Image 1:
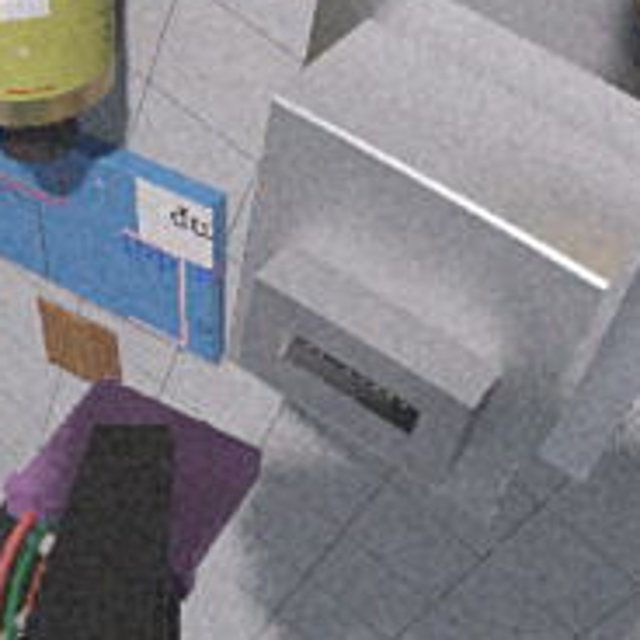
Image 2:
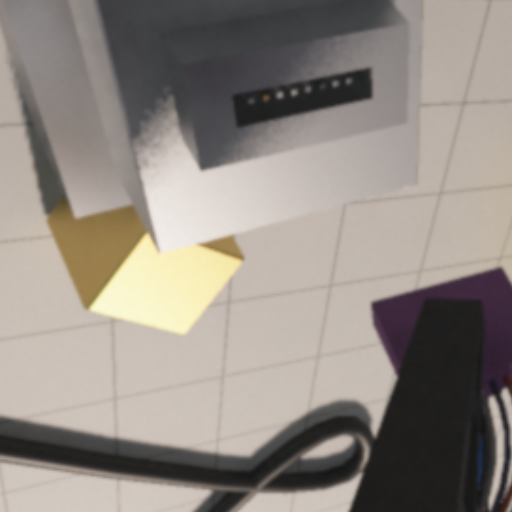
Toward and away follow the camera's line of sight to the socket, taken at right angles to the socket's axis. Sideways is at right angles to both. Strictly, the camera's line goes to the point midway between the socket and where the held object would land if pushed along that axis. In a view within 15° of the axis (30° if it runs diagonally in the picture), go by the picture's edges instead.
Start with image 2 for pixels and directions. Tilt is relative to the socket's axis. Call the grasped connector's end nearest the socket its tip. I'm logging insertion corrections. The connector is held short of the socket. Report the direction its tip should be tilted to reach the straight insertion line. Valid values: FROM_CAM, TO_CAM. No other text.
TO_CAM
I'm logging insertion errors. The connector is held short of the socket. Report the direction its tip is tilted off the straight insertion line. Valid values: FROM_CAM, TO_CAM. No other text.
FROM_CAM
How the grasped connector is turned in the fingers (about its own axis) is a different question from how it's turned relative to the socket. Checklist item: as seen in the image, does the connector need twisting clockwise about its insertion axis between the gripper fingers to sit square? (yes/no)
No
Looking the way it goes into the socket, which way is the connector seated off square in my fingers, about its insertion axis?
Clockwise
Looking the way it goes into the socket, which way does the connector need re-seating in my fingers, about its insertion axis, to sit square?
Counterclockwise
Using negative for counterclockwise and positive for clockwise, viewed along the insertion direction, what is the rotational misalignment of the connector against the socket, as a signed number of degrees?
-4°
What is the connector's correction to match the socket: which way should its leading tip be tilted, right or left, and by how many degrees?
Left, 6 degrees
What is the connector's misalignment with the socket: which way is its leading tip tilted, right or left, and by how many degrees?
Right, 6 degrees
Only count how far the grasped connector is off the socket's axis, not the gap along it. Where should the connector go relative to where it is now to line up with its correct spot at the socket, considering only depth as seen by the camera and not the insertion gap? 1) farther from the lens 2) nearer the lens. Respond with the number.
2
